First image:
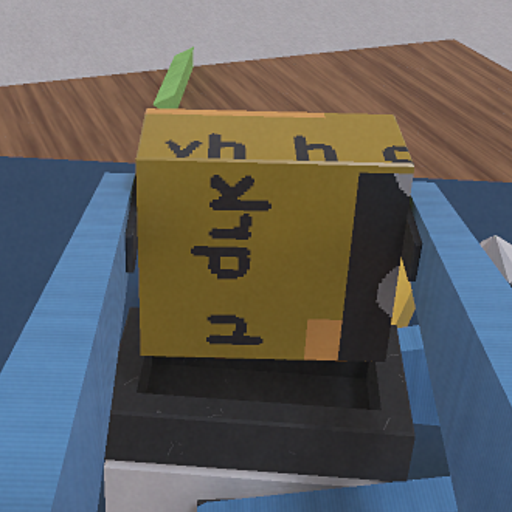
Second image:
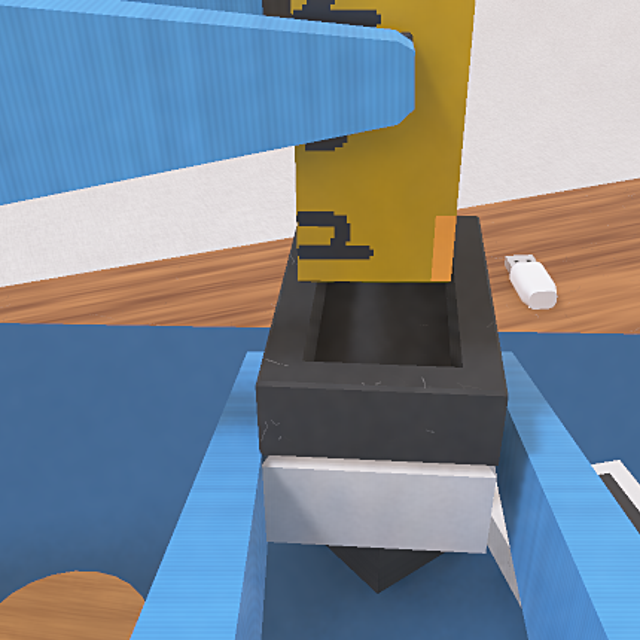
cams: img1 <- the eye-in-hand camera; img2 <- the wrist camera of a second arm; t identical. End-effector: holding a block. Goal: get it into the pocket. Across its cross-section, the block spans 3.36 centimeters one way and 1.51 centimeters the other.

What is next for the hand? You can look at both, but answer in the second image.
Twist the block 3° clockwise, as seen from its back end. Shift the block 2.1 mm to the right. Then guide it straight in.

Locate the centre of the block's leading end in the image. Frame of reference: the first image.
(261, 326)

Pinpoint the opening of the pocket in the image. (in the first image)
(259, 364)

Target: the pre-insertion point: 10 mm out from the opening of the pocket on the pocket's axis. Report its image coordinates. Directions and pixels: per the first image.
(263, 310)

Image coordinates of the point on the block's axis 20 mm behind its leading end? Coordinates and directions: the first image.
(268, 207)

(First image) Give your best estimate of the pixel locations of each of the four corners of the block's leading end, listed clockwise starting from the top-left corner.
(149, 293), (370, 299), (385, 363), (140, 357)

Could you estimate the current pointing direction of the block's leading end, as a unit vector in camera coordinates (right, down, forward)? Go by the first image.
[-0.02, 0.87, 0.50]

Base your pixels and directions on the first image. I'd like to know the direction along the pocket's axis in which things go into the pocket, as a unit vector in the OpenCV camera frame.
[-0.03, 0.87, 0.50]

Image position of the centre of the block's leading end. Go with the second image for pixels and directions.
(370, 216)

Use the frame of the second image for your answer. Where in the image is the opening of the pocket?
(385, 285)

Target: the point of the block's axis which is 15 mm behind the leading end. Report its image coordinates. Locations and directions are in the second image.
(373, 82)

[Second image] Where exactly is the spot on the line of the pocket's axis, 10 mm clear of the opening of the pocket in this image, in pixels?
(388, 206)

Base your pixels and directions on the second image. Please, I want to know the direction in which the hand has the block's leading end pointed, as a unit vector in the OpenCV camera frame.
[0.00, 0.82, 0.58]

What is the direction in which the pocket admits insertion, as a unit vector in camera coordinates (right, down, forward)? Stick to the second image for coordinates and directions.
[0.00, 0.81, 0.58]

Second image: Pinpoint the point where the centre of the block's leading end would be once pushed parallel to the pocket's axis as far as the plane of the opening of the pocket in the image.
(368, 283)

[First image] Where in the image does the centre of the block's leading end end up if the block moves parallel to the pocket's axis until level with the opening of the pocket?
(258, 373)
